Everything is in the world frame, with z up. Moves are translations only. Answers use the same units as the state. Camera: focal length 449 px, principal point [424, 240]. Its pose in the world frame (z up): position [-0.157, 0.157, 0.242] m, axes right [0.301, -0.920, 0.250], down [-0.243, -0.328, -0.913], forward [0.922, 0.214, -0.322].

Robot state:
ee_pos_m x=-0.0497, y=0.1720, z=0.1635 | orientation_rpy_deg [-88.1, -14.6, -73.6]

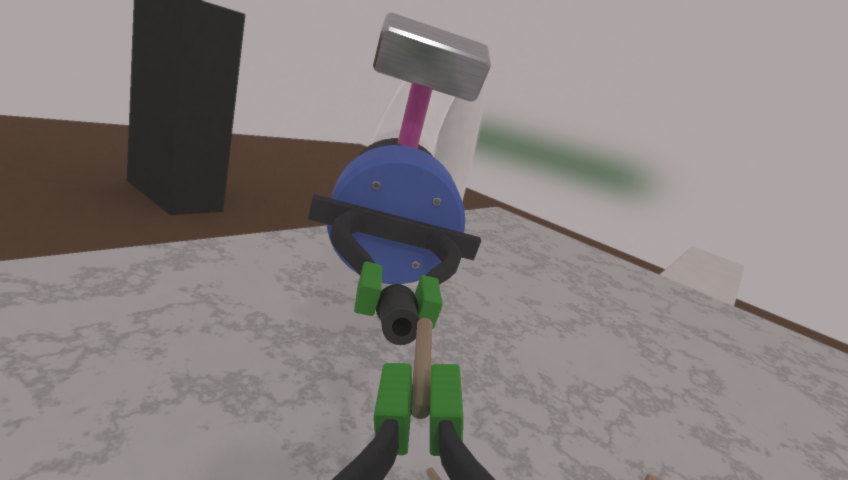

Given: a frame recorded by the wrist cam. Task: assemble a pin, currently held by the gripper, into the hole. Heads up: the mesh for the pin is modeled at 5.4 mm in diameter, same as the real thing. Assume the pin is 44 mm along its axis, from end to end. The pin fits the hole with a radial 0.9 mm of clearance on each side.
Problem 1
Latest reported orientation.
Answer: [-88.1, -14.6, -73.6]
